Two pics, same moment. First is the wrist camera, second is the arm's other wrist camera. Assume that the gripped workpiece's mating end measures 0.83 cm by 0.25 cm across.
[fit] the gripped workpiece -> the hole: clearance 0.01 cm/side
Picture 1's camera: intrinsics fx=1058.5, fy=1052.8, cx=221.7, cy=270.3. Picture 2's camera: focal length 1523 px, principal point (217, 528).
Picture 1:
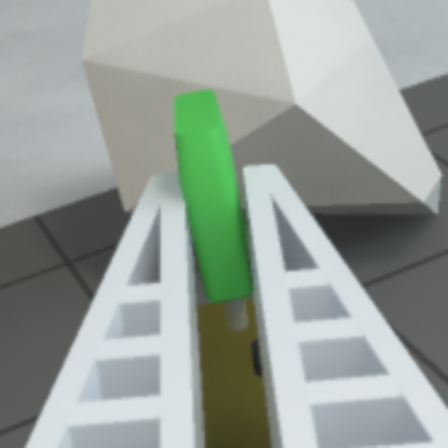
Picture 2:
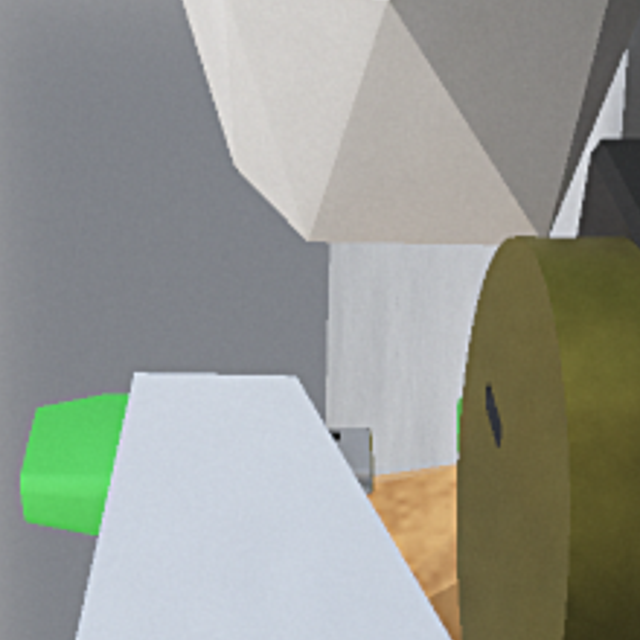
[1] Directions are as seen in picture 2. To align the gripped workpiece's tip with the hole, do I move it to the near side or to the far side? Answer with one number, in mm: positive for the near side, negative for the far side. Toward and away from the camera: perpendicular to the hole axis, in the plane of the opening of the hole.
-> -1

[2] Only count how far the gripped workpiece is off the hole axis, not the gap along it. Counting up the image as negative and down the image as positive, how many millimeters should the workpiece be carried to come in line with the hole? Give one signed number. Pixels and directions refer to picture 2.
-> -4 mm

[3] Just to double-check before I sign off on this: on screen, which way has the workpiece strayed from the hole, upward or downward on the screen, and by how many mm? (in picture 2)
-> Downward, 4 mm

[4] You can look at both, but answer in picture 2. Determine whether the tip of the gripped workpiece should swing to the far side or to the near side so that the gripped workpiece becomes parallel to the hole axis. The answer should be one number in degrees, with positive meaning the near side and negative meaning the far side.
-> -4

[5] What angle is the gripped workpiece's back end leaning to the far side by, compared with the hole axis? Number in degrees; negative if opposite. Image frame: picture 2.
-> 4
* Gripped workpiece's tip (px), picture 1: (237, 314)
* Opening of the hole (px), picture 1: (261, 357)
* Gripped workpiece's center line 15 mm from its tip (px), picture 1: (217, 218)
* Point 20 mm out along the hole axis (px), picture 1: (246, 241)
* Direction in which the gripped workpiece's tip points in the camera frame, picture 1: [0.17, 0.83, 0.53]
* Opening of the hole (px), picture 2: (493, 414)
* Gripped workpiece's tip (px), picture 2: (372, 459)
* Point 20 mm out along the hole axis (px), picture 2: (266, 413)
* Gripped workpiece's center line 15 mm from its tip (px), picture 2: (201, 461)
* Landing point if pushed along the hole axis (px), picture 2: (495, 460)
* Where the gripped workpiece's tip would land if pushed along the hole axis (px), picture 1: (245, 375)
